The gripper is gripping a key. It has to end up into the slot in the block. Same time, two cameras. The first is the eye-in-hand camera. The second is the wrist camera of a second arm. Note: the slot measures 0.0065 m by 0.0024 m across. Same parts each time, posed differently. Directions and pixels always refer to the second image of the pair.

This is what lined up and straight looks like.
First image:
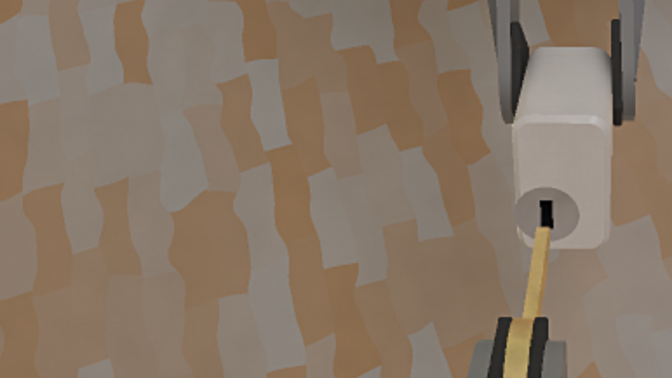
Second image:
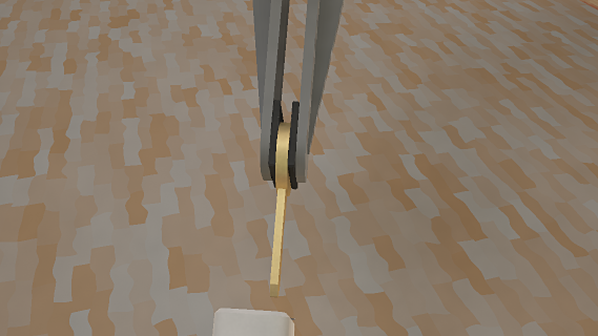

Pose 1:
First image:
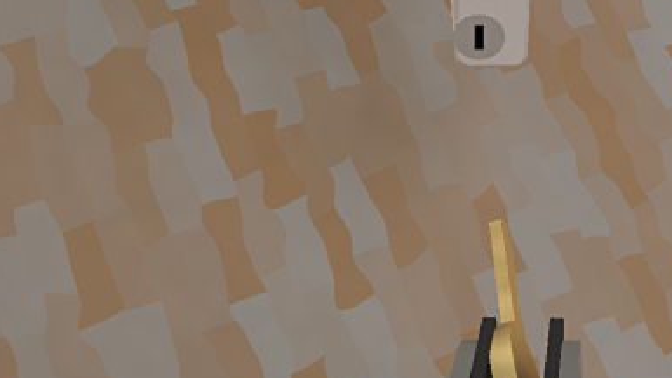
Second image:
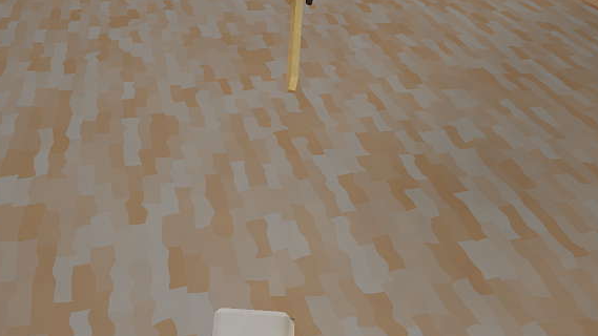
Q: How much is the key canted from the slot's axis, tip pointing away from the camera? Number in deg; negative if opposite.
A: +2.8
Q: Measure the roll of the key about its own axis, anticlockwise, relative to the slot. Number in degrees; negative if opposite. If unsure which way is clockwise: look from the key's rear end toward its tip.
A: +19.2
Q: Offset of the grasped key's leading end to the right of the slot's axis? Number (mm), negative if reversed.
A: +0.1
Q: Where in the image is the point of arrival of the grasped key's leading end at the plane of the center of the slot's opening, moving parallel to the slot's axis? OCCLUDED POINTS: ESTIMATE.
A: (272, 318)
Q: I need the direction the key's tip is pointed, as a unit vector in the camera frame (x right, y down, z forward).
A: [-0.06, 0.99, -0.11]

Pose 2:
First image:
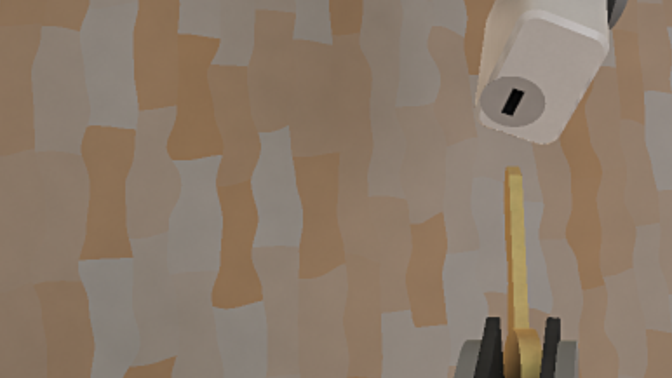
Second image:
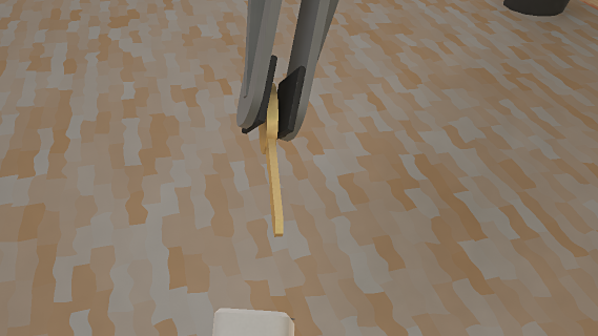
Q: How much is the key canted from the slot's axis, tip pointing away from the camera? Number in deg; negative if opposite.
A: -14.1
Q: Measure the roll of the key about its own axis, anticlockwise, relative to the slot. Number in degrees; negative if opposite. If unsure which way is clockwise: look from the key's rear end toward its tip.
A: +12.1
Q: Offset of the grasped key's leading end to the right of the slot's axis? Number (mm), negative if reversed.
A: -0.1
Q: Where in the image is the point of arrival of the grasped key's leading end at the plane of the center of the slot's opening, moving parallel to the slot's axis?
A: (272, 316)
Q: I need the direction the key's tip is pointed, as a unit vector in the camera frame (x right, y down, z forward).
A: [0.11, 0.92, -0.38]

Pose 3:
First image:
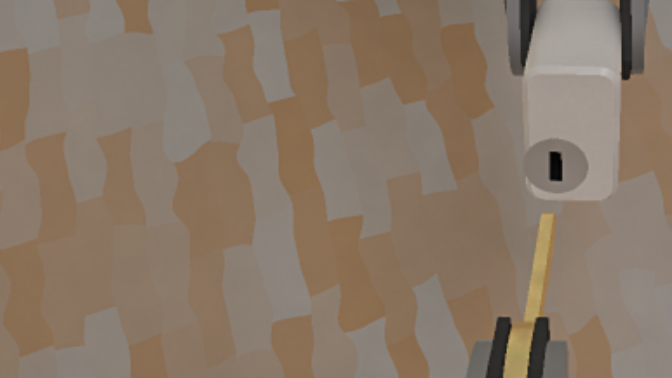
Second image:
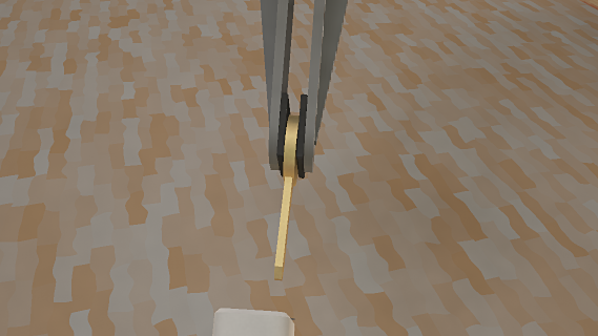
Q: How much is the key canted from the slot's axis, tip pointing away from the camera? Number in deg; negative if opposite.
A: -3.3
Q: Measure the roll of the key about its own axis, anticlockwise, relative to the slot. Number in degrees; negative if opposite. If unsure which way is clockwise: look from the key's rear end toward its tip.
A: +0.7
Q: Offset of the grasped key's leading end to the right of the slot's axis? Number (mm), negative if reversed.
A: +0.7
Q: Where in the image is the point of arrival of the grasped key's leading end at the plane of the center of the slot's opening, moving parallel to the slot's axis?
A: (275, 319)
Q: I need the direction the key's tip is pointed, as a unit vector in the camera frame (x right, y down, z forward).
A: [-0.09, 0.97, -0.22]

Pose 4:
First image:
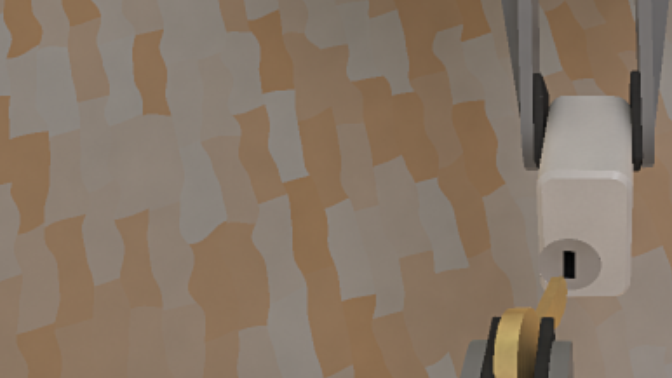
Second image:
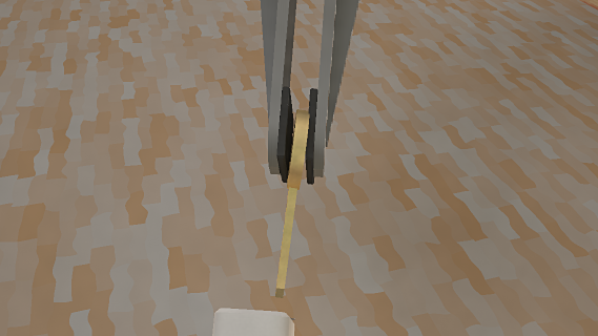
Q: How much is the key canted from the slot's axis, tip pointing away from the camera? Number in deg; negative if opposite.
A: +19.8
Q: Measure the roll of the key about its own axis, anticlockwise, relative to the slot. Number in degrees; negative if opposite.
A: +6.6
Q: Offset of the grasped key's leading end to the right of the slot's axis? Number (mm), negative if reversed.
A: +1.3
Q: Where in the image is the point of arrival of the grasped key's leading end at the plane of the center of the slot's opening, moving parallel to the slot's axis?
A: (277, 318)
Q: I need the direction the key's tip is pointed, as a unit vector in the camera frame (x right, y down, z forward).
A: [-0.14, 0.97, 0.18]

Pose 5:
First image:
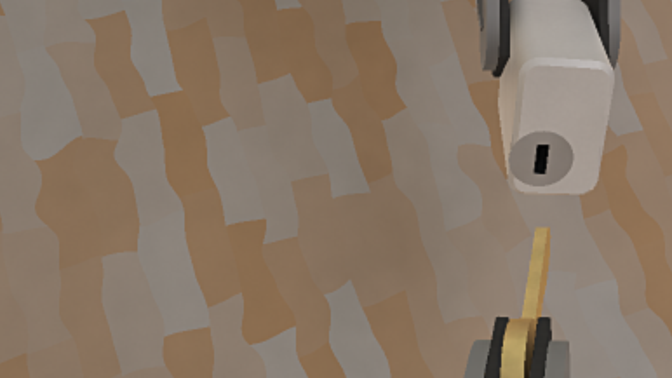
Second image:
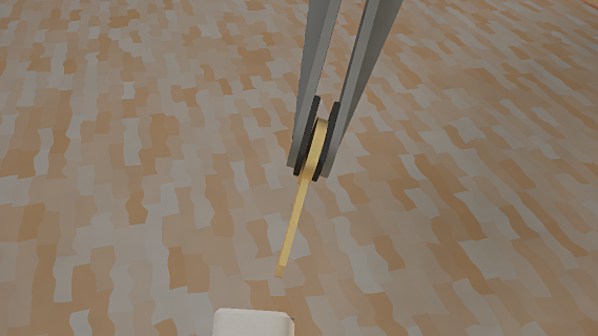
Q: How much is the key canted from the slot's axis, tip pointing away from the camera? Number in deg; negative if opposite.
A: +1.2
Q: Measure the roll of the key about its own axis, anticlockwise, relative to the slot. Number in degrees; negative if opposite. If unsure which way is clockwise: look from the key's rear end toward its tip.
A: +11.2
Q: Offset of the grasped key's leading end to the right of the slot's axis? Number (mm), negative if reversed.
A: +0.6
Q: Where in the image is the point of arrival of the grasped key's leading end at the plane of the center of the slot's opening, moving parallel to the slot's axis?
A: (274, 320)
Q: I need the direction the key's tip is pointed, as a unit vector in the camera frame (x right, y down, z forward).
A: [-0.25, 0.96, -0.16]
